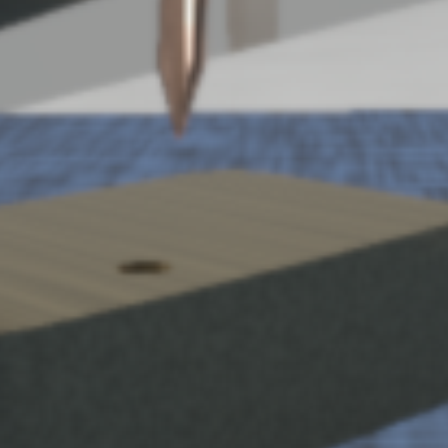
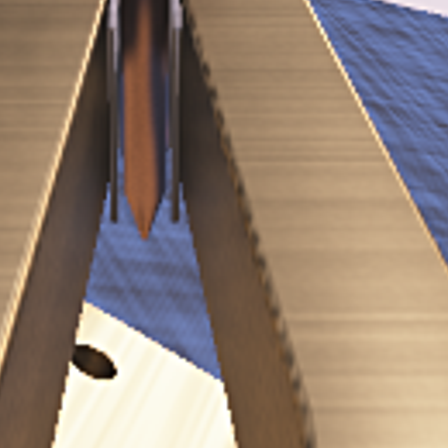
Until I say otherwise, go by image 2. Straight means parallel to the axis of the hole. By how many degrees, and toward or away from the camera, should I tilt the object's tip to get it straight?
18 degrees, toward the camera.

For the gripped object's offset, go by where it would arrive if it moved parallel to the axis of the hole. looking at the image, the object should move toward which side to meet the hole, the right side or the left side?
the right side

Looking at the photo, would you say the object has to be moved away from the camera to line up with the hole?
No

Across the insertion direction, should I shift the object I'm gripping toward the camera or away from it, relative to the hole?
I should shift it toward the camera.

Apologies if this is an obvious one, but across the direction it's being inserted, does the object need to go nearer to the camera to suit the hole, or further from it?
nearer

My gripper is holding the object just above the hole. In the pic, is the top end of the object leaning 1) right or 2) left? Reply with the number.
2
